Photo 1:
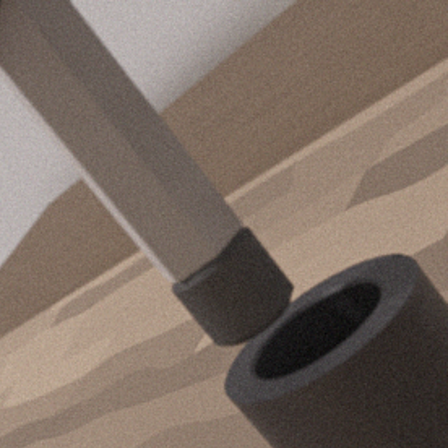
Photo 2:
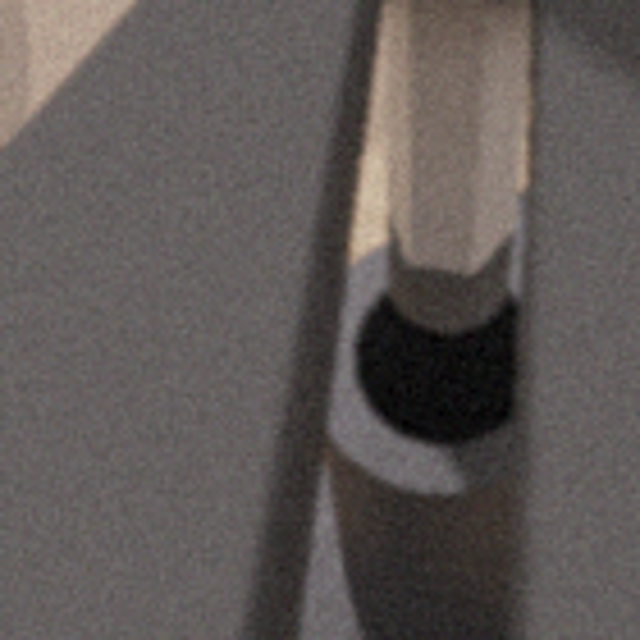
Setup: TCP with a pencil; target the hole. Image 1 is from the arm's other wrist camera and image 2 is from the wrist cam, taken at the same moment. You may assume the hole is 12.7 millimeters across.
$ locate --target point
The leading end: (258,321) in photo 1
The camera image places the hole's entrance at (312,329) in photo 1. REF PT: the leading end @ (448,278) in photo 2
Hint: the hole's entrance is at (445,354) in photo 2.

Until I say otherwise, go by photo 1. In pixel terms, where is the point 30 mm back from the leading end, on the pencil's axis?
(70,86)

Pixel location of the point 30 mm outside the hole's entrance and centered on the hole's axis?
(118,89)

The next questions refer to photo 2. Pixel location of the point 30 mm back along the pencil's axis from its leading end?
(456,60)

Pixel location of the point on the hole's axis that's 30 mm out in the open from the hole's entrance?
(434,154)

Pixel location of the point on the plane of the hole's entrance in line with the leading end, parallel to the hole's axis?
(449,296)

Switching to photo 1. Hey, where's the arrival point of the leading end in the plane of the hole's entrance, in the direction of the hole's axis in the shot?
(276,343)

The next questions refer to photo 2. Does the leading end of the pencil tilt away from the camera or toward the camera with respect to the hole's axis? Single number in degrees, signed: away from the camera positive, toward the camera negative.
-1

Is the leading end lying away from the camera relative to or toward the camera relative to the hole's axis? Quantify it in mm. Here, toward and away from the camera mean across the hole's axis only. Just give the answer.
away, 4.3 mm

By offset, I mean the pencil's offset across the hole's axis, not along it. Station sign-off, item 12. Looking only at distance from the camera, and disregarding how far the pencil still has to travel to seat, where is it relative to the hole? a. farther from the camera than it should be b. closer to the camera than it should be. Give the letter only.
a

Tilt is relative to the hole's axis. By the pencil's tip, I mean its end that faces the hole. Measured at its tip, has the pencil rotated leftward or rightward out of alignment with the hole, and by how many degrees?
Leftward, 2°

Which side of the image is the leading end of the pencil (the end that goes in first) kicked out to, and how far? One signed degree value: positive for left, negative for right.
2°

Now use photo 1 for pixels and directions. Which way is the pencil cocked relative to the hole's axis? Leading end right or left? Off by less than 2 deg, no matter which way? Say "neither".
neither

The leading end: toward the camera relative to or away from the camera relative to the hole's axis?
away
